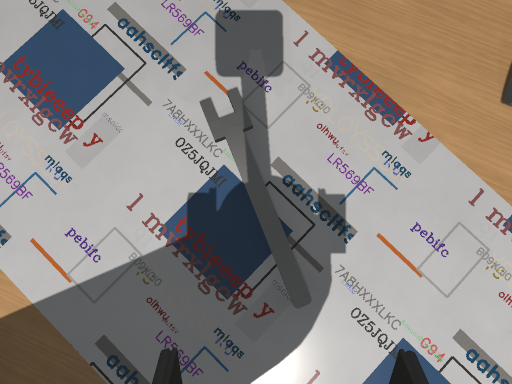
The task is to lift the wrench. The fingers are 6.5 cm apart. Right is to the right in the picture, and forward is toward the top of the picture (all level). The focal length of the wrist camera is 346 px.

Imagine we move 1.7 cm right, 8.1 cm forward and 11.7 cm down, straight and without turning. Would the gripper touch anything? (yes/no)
no

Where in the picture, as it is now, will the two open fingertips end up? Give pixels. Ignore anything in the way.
[246, 173] and [342, 174]

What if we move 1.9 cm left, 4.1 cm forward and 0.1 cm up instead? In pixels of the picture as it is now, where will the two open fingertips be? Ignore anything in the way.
[123, 237] and [328, 238]
